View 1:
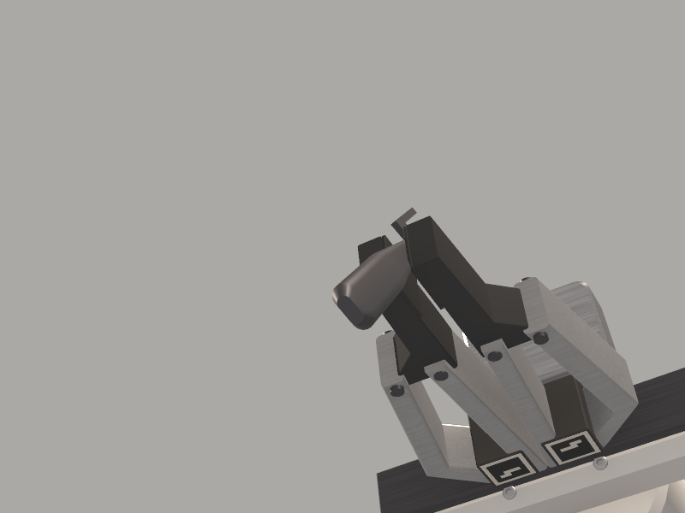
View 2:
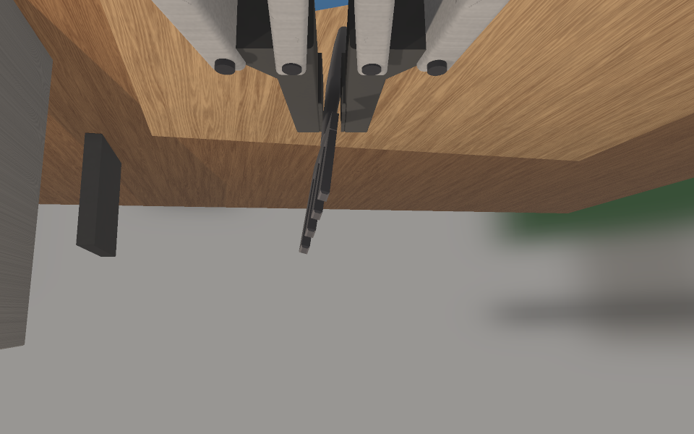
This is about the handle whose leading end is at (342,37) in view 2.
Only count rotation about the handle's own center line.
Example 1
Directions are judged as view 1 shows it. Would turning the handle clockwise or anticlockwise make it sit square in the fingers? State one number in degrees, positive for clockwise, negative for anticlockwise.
17.1
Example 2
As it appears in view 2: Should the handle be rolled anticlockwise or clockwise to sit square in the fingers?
Anticlockwise
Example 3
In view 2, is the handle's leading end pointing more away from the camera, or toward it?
Away
